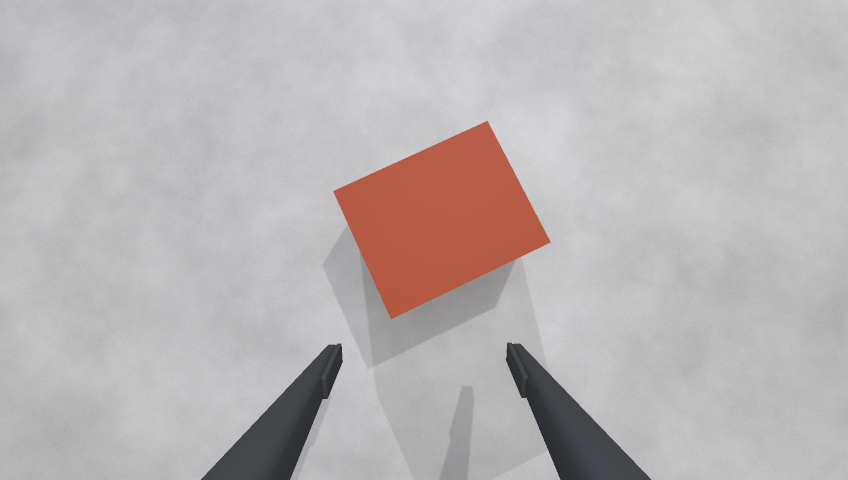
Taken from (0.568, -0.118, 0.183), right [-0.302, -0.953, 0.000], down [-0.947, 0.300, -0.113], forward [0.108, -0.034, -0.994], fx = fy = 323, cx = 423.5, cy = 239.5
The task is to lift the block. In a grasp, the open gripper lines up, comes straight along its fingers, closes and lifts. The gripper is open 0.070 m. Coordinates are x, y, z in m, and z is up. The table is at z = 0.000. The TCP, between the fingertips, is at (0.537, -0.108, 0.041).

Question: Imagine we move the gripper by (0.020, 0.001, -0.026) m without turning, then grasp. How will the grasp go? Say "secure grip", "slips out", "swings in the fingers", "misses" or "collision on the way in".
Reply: slips out

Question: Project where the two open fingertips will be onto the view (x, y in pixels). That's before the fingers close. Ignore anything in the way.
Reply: (341, 302) and (477, 301)

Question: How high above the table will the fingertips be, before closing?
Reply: 0.015 m
